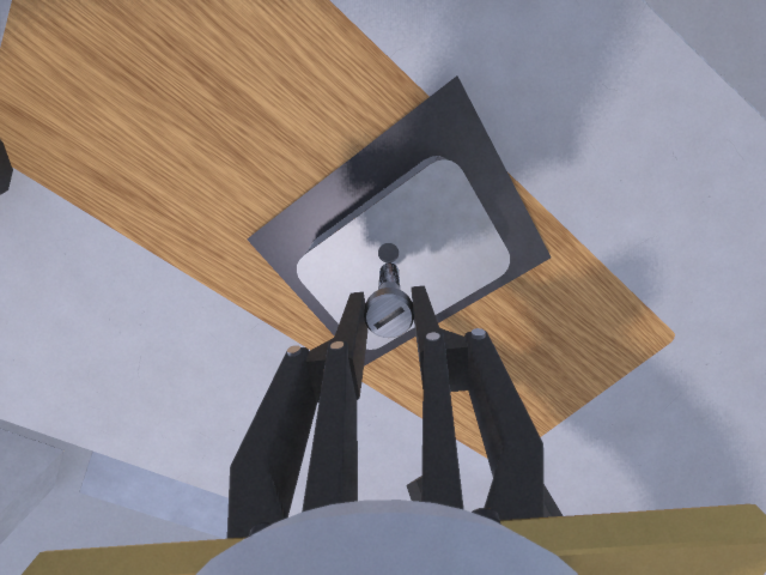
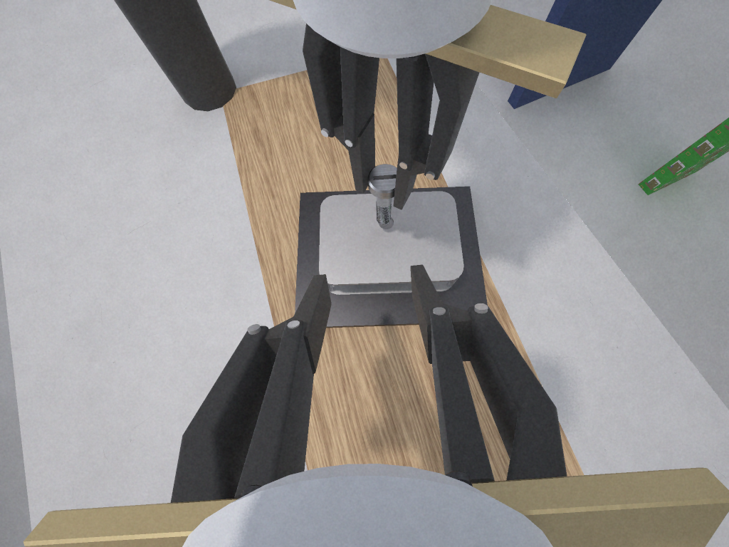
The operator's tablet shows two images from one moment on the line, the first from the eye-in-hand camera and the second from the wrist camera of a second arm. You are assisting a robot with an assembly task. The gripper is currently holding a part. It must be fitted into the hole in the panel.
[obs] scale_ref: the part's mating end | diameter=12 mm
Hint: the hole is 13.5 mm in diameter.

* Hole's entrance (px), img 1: (388, 253)
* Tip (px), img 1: (389, 271)
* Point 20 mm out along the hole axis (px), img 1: (388, 264)
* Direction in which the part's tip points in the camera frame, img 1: [0.00, -0.43, 0.90]
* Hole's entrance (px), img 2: (386, 222)
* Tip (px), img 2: (383, 219)
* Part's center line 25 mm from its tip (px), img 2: (384, 203)
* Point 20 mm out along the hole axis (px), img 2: (386, 211)
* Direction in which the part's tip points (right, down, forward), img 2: [0.02, 0.31, 0.95]
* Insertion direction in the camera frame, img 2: [0.02, 0.30, 0.95]
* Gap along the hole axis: 16.1 mm
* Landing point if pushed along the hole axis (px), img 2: (383, 228)
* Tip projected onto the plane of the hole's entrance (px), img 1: (389, 262)
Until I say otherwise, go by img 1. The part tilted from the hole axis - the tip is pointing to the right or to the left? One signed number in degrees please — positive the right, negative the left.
0
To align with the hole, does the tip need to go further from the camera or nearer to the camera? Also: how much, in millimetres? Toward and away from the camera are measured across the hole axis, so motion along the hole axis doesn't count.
6.1 mm nearer
